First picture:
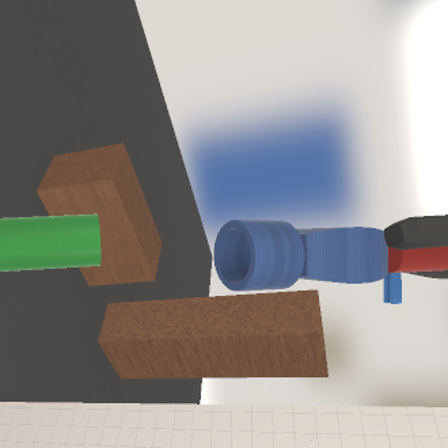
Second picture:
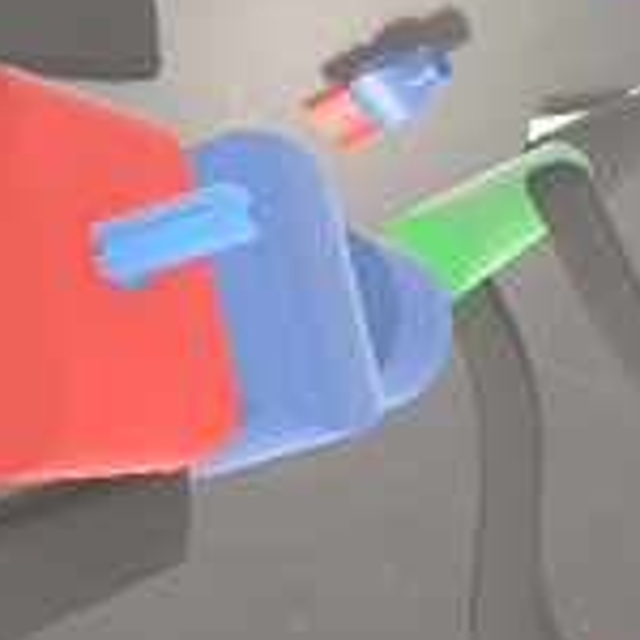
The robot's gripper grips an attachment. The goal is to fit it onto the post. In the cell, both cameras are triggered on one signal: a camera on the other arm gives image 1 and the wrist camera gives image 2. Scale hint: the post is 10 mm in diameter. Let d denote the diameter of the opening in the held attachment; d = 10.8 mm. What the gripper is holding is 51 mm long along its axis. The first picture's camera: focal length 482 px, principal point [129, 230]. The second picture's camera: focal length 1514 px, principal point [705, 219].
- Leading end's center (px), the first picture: [233, 255]
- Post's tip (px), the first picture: [98, 239]
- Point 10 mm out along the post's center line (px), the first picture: [150, 237]
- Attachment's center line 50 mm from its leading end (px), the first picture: [406, 252]
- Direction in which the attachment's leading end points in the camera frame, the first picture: [-0.91, -0.01, -0.41]
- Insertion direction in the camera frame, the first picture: [-0.99, 0.05, -0.12]
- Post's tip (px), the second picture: [419, 262]
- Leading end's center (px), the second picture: [371, 325]
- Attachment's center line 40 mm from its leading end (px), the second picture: [93, 282]
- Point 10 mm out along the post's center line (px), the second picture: [384, 283]
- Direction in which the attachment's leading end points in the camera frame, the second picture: [0.17, 0.13, 0.98]
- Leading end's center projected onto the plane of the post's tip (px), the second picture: [464, 263]
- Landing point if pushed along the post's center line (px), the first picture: [100, 263]
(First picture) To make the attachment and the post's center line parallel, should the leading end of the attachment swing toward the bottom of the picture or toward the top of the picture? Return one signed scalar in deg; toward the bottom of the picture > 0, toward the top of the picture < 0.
+2
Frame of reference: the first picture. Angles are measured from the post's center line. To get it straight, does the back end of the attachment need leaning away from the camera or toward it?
Toward the camera
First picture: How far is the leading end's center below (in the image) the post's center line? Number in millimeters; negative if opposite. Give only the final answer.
+4.4
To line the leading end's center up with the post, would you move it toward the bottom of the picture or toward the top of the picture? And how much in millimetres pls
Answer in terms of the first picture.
Up, 4.4 mm
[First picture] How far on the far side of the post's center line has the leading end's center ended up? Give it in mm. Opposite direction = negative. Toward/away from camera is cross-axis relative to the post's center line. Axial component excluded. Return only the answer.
-1.3
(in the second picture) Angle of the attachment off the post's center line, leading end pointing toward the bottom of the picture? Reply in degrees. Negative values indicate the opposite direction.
+17
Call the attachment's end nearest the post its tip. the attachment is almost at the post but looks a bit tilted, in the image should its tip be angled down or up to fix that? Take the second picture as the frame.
its tip should be angled up.
